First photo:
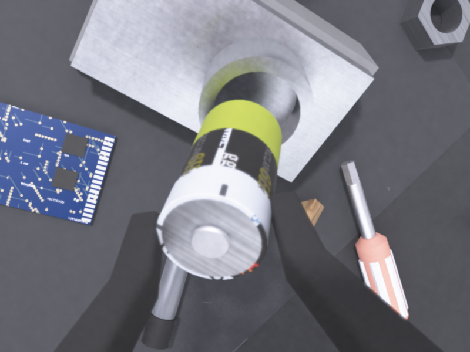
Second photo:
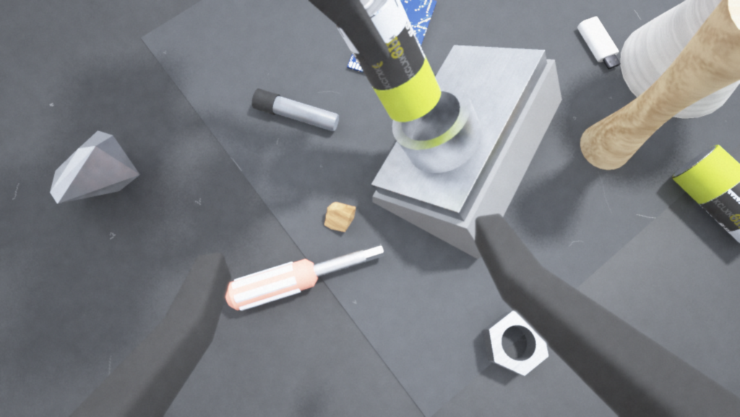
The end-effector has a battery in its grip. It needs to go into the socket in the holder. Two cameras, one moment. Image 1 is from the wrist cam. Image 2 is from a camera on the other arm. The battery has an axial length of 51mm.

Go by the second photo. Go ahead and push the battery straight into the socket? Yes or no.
No. Tilt the battery's back end 8° towards the camera, pivoting on its tip. Shift the battery 3.3 mm right and 6.4 mm towards the camera. Then slide it straight in.
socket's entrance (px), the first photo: (256, 114)
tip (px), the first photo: (241, 136)
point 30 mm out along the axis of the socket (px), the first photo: (259, 160)
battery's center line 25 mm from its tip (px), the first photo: (228, 180)
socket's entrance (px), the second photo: (429, 115)
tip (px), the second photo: (414, 102)
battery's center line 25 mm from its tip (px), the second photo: (391, 58)
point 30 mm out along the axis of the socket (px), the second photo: (404, 69)
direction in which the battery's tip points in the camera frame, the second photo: [0.46, 0.58, 0.68]
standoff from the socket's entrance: 6.2 mm
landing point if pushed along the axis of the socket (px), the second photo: (419, 110)
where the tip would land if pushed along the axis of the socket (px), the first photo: (241, 128)
